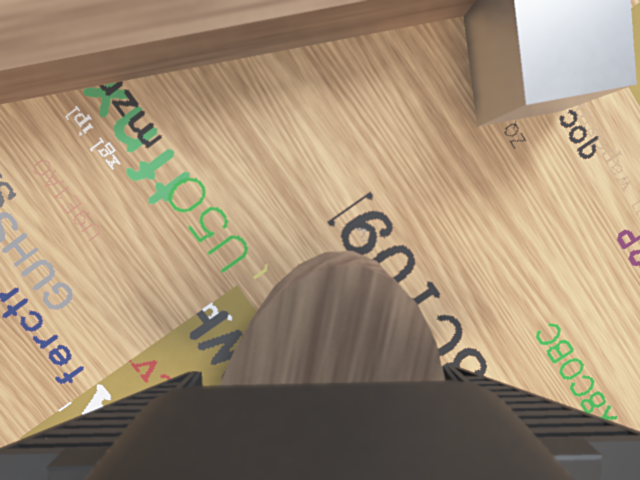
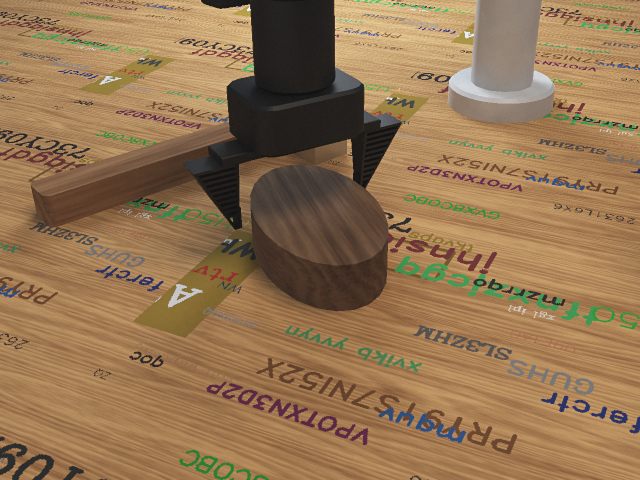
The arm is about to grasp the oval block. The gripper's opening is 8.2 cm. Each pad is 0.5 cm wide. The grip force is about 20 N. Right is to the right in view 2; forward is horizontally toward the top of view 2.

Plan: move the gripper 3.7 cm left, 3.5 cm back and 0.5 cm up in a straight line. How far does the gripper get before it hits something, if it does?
About 0.3 cm
